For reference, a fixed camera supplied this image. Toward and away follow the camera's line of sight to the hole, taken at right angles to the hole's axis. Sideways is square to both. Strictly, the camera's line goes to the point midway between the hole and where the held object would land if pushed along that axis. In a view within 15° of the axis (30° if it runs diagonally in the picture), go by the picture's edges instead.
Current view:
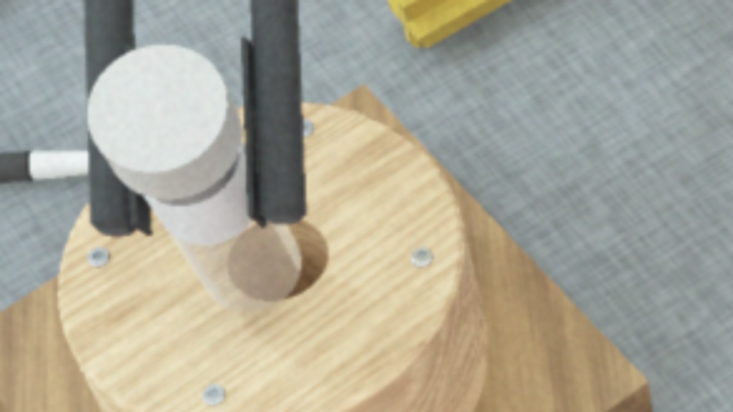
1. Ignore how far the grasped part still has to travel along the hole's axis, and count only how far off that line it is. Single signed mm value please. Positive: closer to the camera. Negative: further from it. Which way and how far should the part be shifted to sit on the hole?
-6.5
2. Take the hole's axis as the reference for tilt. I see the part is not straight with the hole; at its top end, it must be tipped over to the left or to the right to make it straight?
It must be tipped to the right.
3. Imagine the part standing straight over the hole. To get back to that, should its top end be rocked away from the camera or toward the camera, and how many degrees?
Away from the camera, 13 degrees.
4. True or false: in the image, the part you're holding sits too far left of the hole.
True
